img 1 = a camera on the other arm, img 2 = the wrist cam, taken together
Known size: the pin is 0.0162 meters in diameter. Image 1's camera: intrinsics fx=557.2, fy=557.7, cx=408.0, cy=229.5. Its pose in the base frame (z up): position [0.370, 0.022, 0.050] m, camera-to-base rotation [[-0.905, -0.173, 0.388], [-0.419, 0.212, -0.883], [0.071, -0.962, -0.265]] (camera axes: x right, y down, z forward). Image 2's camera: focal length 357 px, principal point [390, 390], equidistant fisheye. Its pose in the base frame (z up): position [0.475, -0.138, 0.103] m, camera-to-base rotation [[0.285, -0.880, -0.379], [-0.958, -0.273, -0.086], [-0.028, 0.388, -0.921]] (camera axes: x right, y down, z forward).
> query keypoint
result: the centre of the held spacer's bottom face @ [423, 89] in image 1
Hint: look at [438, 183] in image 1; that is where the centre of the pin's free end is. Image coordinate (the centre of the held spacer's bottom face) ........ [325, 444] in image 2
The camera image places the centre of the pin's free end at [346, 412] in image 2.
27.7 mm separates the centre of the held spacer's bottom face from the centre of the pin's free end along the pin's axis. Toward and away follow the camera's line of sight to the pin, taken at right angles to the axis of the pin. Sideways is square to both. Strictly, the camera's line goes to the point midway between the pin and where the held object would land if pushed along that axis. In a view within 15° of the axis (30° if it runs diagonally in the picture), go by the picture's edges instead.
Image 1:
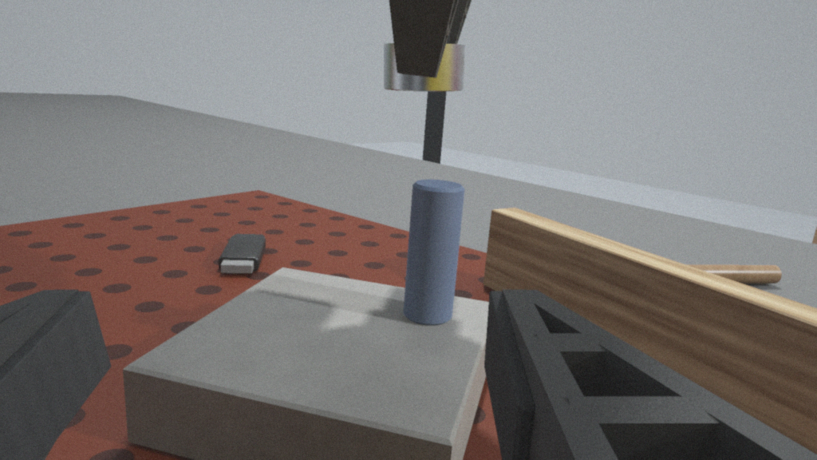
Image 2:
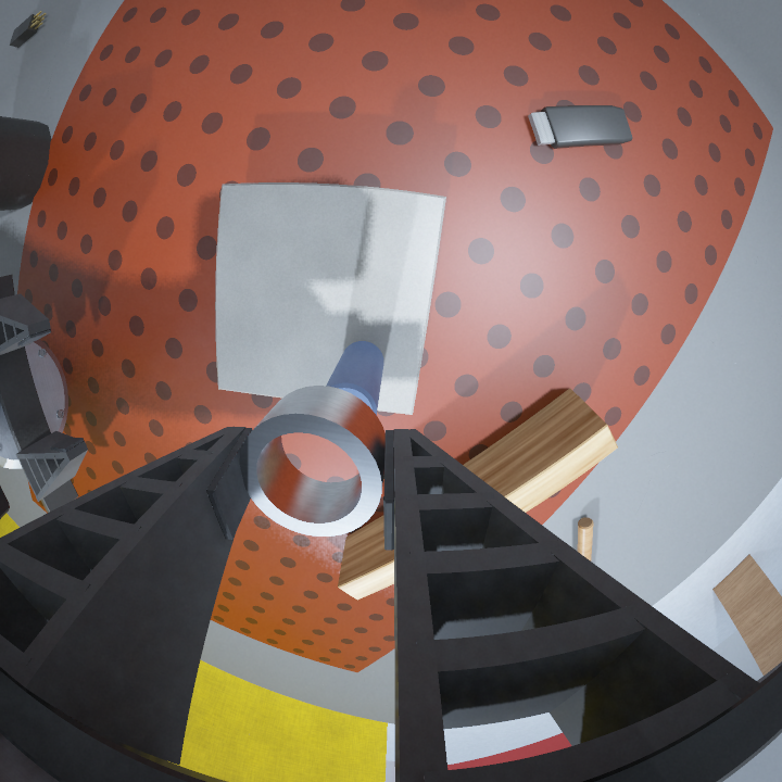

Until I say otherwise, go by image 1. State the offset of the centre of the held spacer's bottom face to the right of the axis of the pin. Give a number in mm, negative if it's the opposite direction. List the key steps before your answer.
Leading end at [423, 89], pin at [438, 183]
Gap along the axis ≈ 27.7 mm
Pushed straight on, it lands at [416, 181]
Its miss has a component of 22.5 px to the left
Scale that way ≈ 3.24 px/mm
Offset = 22.5 / 3.24 = 6.9 mm
So: -6.9
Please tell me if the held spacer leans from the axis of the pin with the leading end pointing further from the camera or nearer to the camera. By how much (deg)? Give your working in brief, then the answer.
If it were straight, the held spacer would be seen about 89° from end-on
It's seen about 87° from end-on
Its rear end leans 89 - 87 = 2° nearer to the camera, so its leading end points further from the camera
So: 2° further
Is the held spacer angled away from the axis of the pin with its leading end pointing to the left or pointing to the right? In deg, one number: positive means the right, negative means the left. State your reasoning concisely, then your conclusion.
Leading end at [423, 89]
10 mm back along its center line: [424, 54]
If it were straight, that would be at [426, 54]
The difference has a component of 1.8 px to the left
At about 3.43 px/mm, that's 1.8 / 3.43 = 0.5 mm
Its rear end leans asin(0.5 / 10) = 3° that way, so its leading end points to the right
So: 3
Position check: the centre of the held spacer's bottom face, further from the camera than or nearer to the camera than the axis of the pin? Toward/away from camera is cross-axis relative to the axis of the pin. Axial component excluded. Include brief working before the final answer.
Image 1: leading end at [423, 89], pin at [438, 183]
Image 2: leading end at [325, 444], pin at [346, 412]
Let g be the gap along the axis, d the offset away from image 1's camera, and s the offset to the right in image 1
s ≈ -7.0 mm
In image 1 it looks 27.4 mm out along the axis: 0.98 g + 0.18 d = 27.4
In image 2 it looks -2.0 mm across the axis (right is positive): 0.91 d + 0.41 s = -2.0
Solving: g = 27.8 mm, d = 1.0 mm
So: further
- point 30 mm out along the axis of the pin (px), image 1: [447, 83]
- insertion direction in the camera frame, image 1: [-0.07, 0.96, 0.26]
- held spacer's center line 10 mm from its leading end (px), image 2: [311, 472]
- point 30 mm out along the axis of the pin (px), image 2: [325, 481]
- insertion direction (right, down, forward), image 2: [0.03, -0.39, 0.92]
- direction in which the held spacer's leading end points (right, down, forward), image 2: [0.06, -0.34, 0.94]
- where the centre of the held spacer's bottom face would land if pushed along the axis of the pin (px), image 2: [345, 388]
